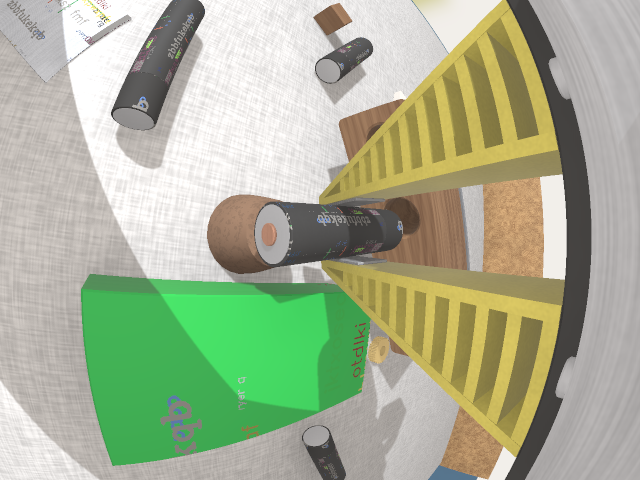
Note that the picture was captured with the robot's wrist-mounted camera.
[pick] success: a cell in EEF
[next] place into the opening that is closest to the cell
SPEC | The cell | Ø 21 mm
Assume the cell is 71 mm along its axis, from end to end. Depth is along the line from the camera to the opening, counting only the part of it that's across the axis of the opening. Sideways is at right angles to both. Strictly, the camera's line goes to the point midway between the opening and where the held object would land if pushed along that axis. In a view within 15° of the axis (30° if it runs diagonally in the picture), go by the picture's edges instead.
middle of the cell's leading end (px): (385, 230)
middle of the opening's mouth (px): (399, 218)
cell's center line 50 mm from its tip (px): (315, 232)
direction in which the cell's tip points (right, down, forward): [0.70, -0.04, 0.71]
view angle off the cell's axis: 30.3°
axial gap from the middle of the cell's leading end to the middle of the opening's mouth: 17.0 mm
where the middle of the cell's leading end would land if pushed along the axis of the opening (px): (399, 219)
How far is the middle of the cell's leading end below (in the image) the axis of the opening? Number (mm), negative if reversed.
+0.4
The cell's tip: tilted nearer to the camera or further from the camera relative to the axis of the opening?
further
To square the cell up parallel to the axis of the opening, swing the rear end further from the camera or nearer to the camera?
further
